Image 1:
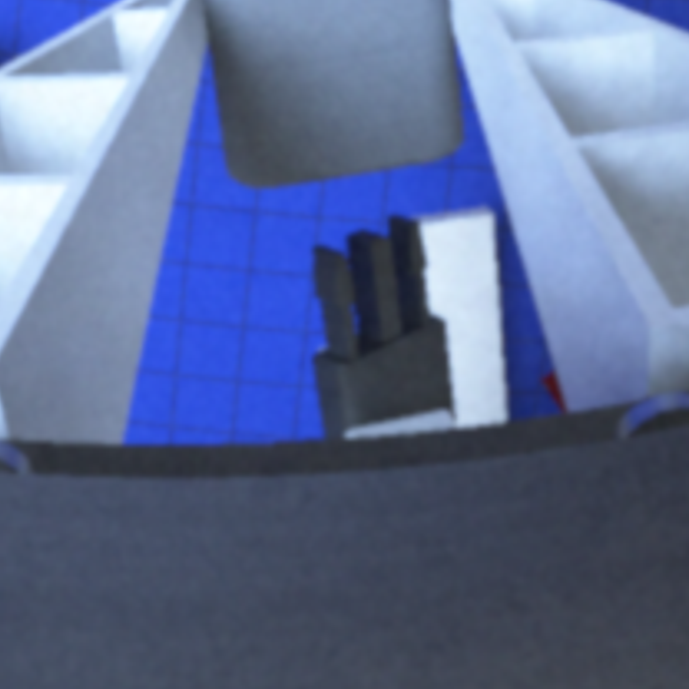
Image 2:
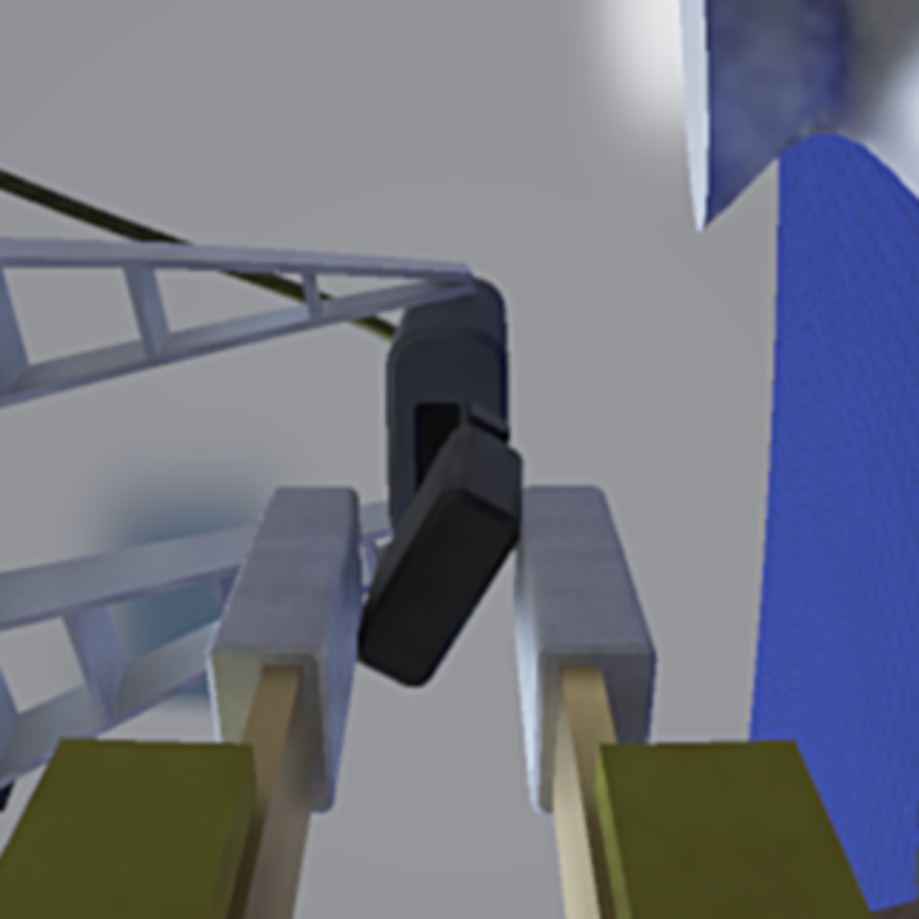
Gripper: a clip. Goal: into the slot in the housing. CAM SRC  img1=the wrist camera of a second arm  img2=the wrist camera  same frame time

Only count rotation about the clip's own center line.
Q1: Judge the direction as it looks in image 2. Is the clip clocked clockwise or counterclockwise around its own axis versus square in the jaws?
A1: clockwise

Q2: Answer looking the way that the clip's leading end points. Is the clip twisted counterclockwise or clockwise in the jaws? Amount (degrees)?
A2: 29° clockwise
